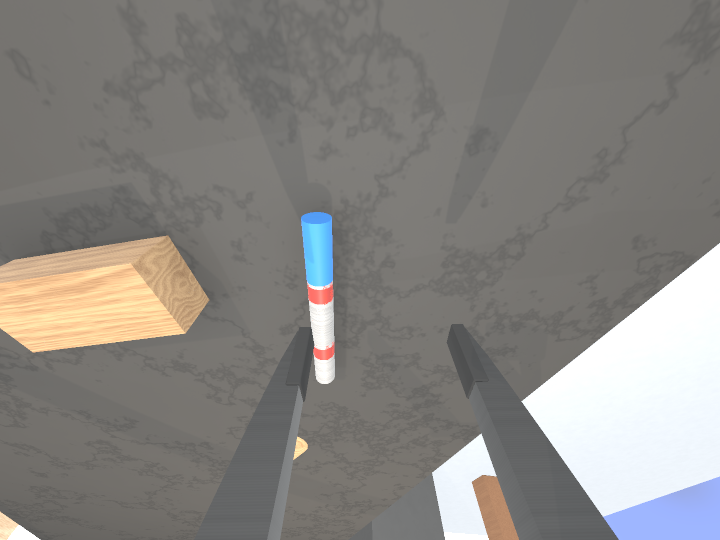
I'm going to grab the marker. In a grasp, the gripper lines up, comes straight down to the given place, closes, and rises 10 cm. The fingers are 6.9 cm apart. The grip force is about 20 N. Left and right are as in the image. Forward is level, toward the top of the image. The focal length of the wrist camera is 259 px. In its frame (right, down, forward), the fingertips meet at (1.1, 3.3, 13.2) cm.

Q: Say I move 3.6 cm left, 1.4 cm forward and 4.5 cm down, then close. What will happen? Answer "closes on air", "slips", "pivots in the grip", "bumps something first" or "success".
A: success

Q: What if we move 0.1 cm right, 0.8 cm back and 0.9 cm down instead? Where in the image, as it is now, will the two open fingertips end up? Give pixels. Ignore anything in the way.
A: (319, 333) and (443, 331)
